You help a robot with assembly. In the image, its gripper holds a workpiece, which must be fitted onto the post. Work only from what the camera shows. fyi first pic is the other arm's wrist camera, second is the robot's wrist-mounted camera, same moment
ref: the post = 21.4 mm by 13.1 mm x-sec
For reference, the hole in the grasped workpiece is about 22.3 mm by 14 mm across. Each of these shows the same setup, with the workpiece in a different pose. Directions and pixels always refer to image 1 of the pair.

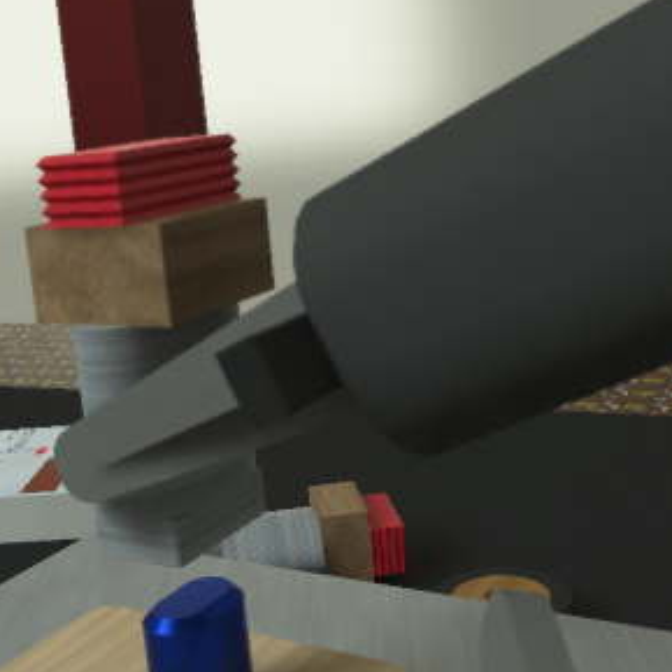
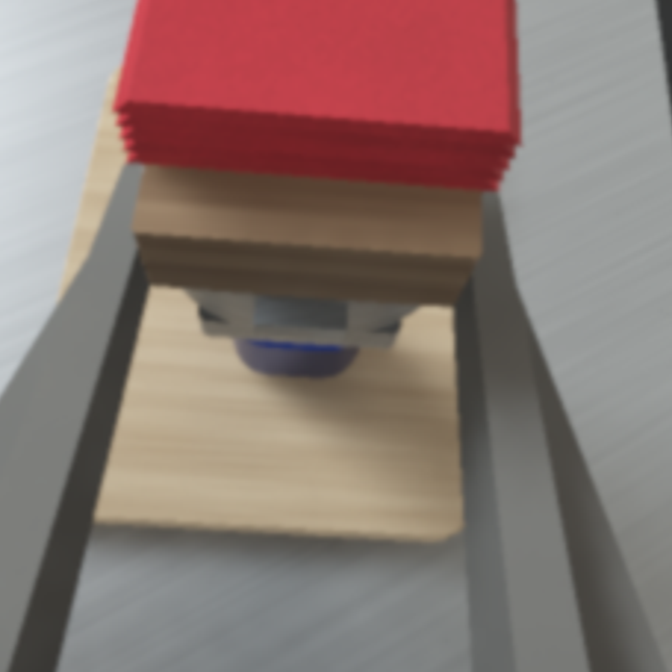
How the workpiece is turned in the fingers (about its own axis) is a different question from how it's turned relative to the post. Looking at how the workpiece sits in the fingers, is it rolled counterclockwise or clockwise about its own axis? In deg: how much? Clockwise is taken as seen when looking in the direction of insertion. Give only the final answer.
0 deg
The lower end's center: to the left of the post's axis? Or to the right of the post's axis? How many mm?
0 mm
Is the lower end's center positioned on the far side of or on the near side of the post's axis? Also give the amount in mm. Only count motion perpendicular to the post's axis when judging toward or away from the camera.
0 mm
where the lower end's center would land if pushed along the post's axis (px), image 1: (192, 596)

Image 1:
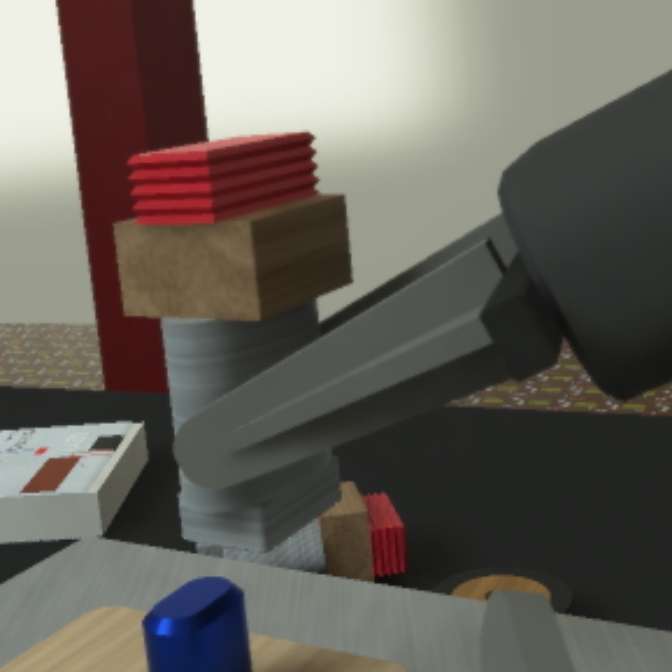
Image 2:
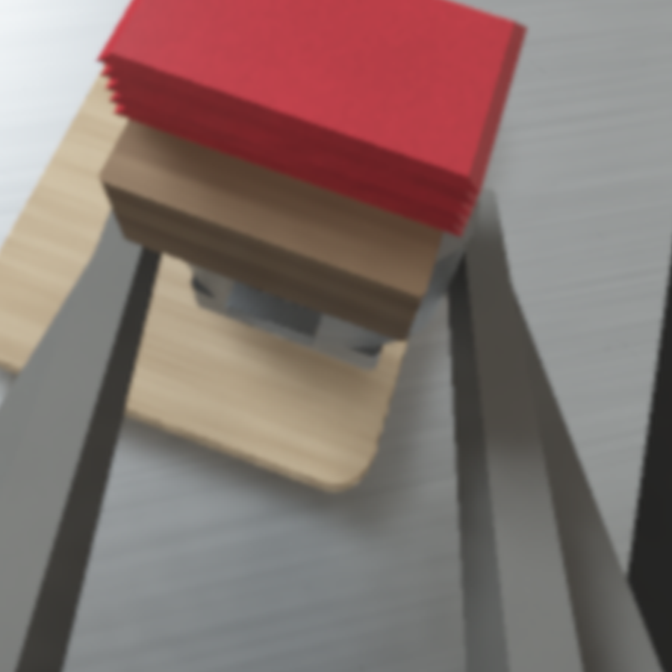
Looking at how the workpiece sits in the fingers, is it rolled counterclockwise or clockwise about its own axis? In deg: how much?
clockwise, 16 deg
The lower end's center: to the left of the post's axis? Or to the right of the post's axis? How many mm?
right, 14 mm
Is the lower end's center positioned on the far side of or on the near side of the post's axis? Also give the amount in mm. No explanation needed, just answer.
far side, 6 mm
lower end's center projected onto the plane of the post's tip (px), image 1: (270, 573)

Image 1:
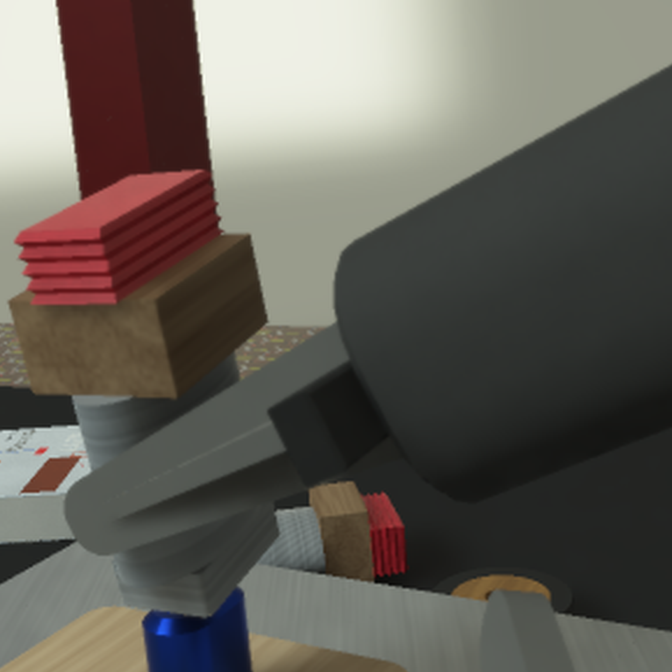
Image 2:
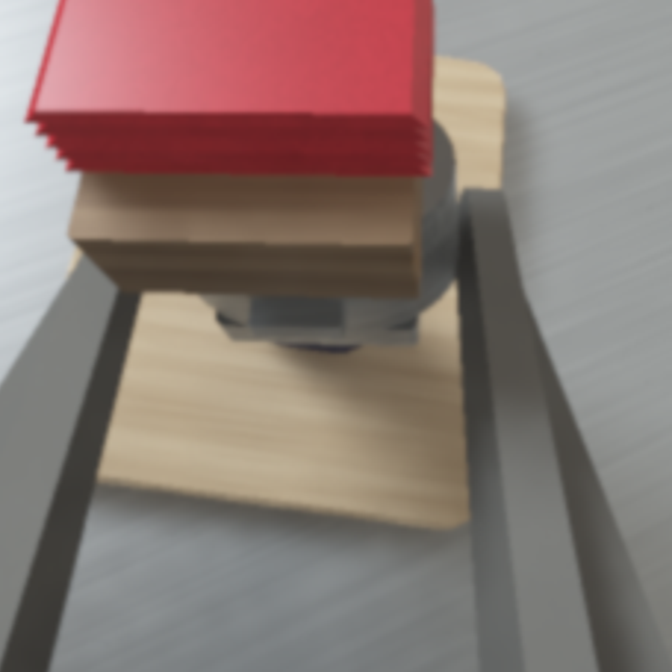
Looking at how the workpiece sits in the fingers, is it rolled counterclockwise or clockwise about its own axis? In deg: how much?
0 deg
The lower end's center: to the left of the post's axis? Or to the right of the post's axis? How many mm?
right, 3 mm
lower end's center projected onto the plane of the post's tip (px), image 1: (206, 595)

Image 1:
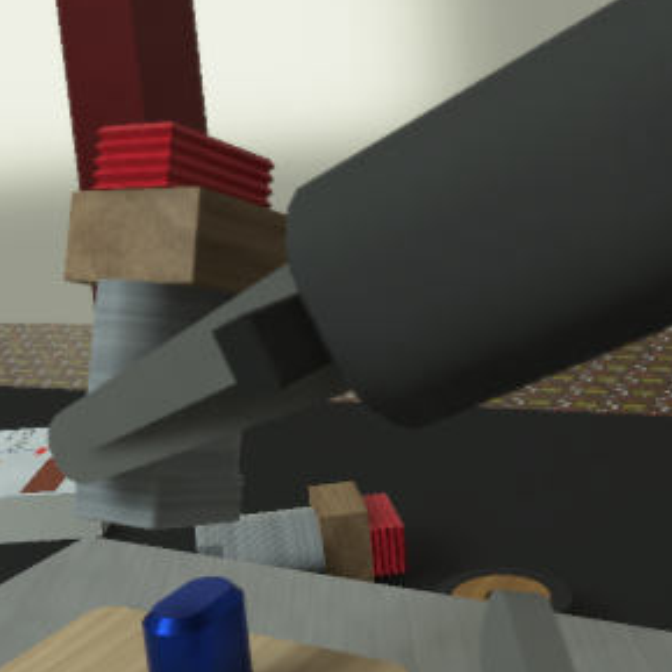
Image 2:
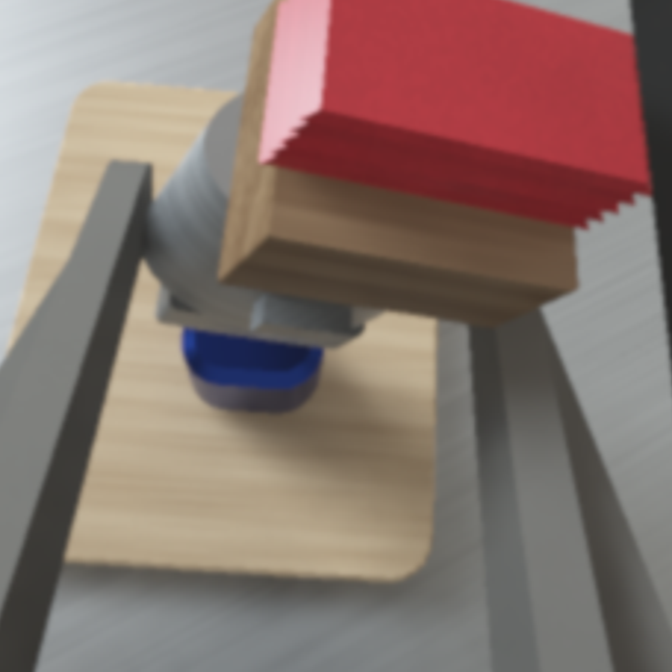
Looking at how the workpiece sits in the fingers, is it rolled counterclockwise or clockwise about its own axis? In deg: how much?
0 deg
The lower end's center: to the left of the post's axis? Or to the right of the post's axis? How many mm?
left, 4 mm
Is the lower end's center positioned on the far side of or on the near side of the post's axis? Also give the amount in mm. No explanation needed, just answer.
far side, 4 mm
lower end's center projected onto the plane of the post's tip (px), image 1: (167, 591)

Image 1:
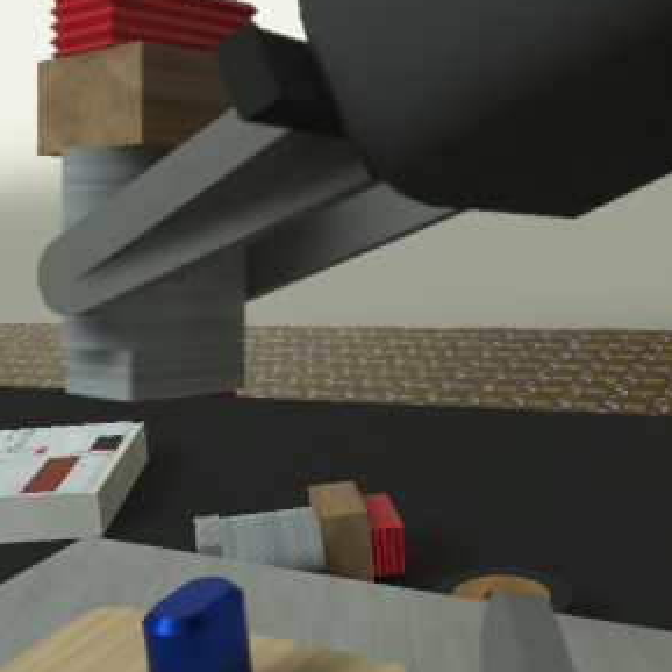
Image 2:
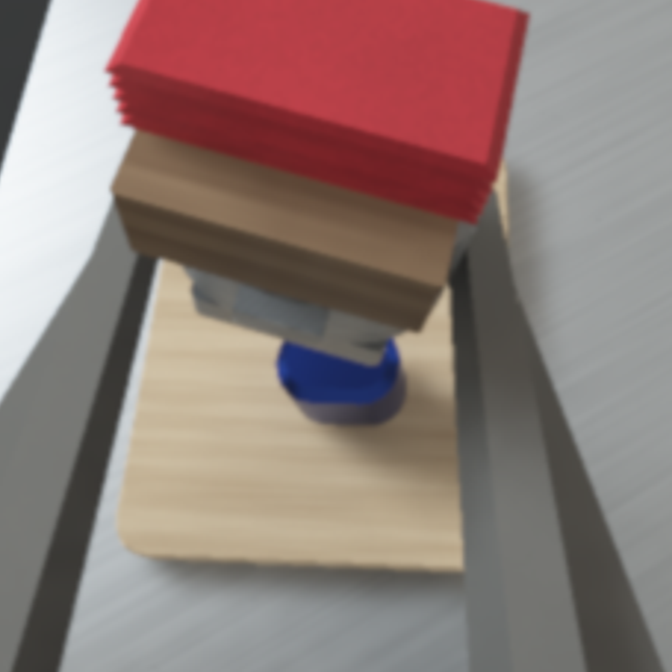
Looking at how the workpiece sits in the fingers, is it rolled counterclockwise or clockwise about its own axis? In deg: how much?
clockwise, 12 deg
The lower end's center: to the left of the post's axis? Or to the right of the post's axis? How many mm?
left, 2 mm
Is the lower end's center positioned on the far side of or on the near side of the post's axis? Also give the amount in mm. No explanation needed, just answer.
far side, 2 mm
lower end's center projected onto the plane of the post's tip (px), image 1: (181, 594)

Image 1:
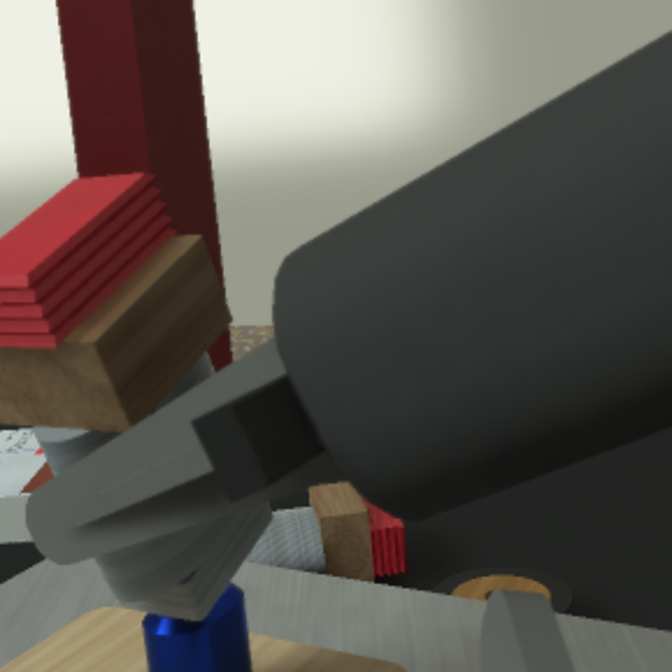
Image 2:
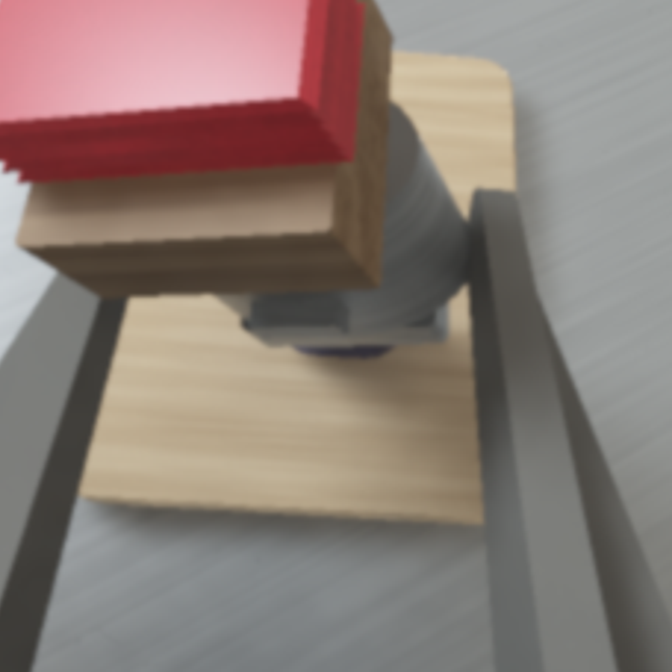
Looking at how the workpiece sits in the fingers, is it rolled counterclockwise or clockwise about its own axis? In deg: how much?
0 deg
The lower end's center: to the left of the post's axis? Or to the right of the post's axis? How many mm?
right, 2 mm
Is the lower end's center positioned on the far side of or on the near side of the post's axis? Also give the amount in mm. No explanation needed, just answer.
0 mm
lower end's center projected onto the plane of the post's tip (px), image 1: (202, 596)
